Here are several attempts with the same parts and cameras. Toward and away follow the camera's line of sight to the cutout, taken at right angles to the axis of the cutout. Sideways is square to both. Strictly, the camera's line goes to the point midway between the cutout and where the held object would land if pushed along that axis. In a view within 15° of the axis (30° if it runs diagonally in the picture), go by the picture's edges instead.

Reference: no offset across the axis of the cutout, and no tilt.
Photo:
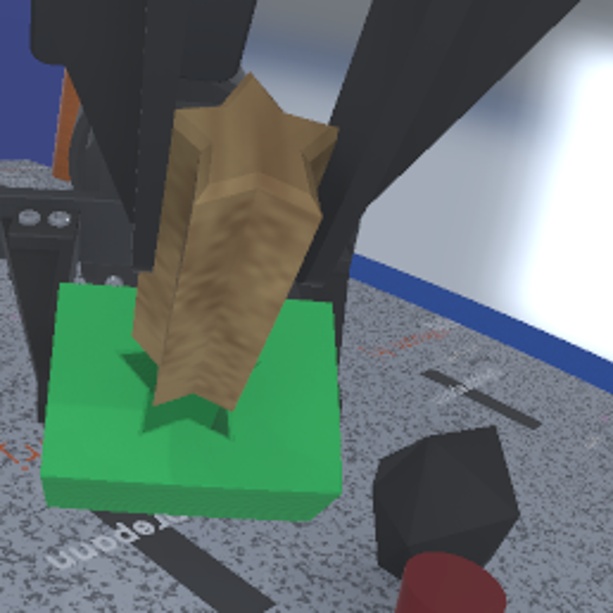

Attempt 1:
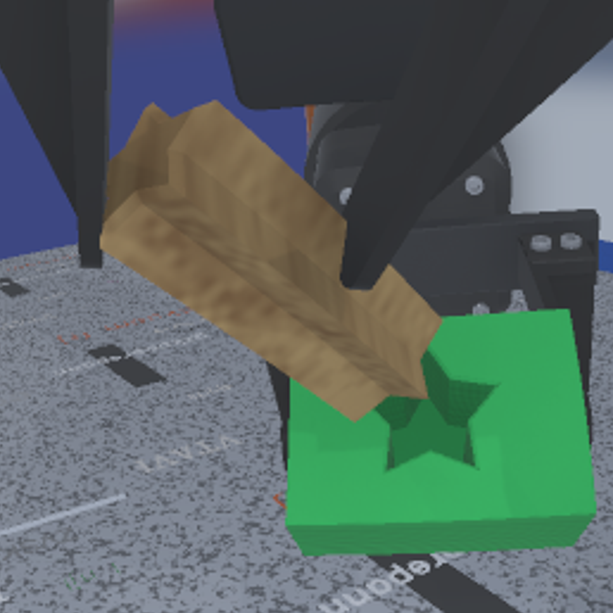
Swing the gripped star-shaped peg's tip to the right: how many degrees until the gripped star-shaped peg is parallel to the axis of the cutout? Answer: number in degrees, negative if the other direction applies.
-25.4
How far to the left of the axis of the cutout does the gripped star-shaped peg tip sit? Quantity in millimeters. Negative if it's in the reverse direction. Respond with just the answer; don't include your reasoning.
6
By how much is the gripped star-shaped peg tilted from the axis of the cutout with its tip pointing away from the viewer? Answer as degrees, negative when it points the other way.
-2.5
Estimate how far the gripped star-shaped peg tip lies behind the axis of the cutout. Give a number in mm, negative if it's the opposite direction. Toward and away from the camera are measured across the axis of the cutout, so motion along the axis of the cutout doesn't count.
4
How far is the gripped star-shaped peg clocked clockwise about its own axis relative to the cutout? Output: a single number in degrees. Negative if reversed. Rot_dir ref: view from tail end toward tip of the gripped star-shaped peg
-2.8
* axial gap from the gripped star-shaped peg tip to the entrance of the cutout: 11 mm

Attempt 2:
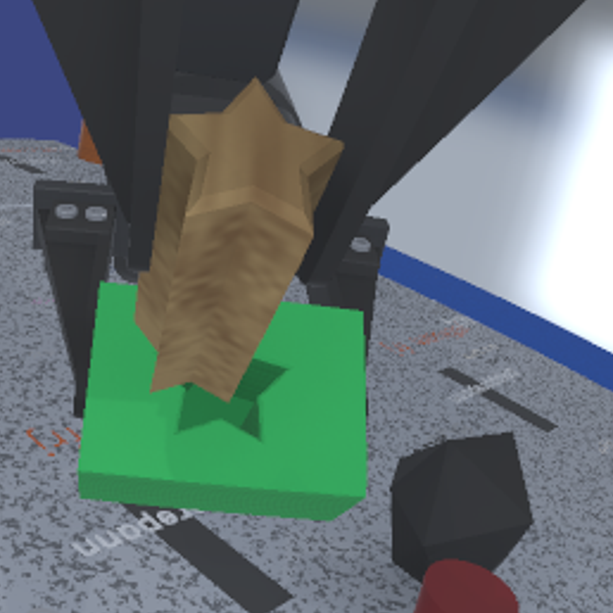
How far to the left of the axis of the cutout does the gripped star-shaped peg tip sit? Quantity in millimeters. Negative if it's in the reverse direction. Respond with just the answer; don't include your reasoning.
7
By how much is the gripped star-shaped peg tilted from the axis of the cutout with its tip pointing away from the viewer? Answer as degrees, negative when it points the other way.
2.0
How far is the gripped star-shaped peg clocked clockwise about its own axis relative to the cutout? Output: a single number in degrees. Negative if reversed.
1.5
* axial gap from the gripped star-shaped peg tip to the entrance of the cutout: 11 mm

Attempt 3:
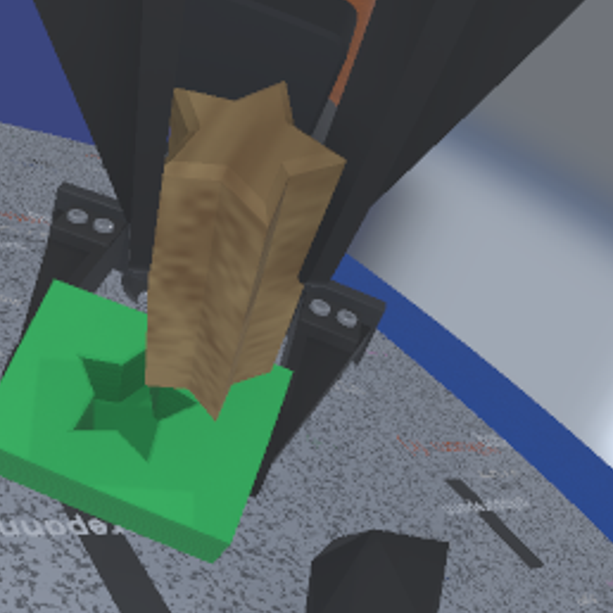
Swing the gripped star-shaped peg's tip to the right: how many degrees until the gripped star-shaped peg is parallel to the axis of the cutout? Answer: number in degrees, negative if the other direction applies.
-3.0
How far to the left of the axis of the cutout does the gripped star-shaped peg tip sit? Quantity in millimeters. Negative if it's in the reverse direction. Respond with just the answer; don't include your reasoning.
-12
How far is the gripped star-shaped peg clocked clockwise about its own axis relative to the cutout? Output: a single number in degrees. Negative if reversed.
7.3
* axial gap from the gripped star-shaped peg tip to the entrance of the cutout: 20 mm

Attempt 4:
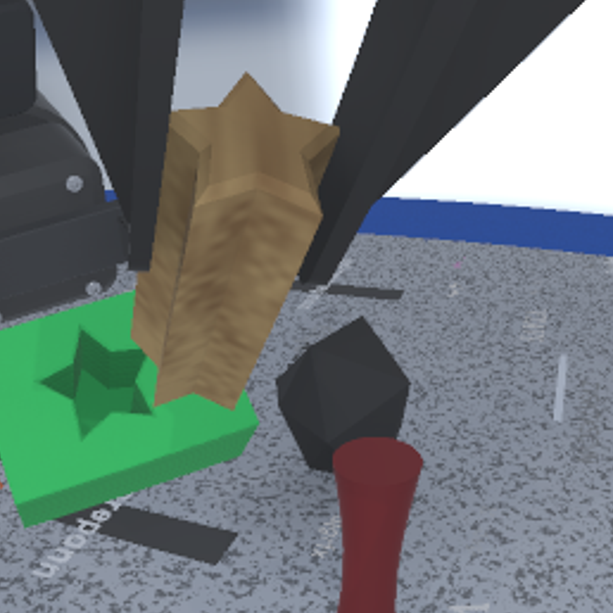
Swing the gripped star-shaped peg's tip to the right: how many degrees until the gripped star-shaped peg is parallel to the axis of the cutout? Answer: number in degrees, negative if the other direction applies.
0.0
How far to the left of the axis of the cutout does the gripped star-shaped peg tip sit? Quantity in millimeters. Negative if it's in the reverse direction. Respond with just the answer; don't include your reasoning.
-17
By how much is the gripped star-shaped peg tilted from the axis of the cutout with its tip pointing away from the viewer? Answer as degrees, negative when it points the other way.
0.0
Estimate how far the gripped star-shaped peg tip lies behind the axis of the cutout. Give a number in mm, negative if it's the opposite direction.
-7
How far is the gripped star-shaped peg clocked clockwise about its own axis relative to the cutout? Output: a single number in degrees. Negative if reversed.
21.7
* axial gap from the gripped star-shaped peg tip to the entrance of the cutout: 30 mm
